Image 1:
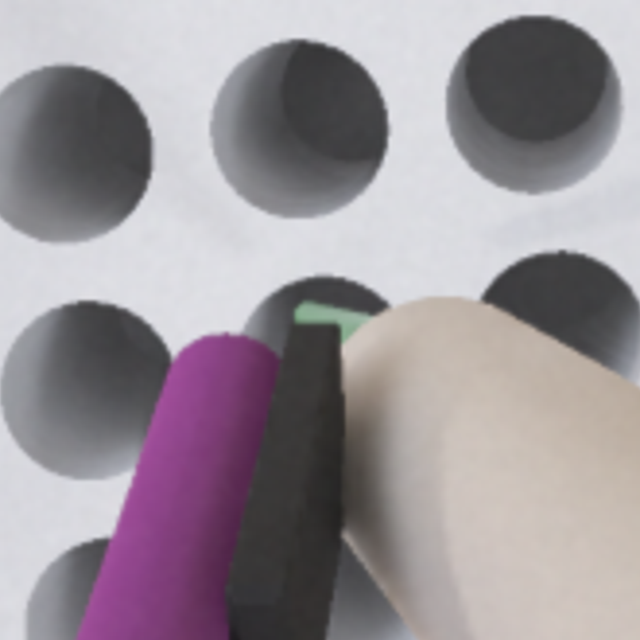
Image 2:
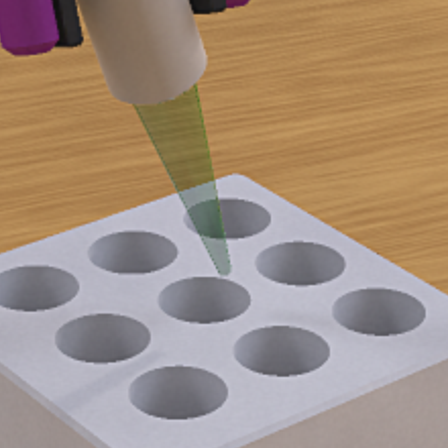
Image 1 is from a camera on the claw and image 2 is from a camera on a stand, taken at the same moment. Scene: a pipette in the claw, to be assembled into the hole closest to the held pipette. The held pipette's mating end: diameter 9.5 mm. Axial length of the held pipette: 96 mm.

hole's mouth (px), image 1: [324, 365]
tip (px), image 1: [307, 315]
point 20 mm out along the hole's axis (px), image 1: [284, 442]
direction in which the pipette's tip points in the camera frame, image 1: [-0.32, 0.04, 0.95]
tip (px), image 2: [225, 271]
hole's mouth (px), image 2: [204, 299]
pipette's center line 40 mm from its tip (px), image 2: [149, 48]
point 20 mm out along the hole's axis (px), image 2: [203, 176]
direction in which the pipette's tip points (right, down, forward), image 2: [0.25, 0.72, 0.65]
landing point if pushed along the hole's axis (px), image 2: [224, 315]
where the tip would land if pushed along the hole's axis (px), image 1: [320, 294]
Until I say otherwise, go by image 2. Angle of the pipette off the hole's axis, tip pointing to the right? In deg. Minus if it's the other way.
15
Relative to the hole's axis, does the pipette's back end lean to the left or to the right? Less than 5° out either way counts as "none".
left
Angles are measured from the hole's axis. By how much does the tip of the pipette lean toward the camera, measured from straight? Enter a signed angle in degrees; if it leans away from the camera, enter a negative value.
-12°
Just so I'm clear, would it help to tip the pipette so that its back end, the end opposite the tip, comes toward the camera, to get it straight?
No
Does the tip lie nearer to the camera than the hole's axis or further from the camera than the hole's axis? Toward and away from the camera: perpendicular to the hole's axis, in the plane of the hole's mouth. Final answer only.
nearer
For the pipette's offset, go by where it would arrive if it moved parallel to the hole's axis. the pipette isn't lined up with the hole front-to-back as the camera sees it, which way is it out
forward, toward the camera
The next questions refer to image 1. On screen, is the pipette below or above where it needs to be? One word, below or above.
above
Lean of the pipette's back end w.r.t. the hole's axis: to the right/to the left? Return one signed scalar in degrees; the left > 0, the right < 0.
-18
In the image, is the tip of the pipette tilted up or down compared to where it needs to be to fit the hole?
down
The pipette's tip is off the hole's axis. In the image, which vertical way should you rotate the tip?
Up
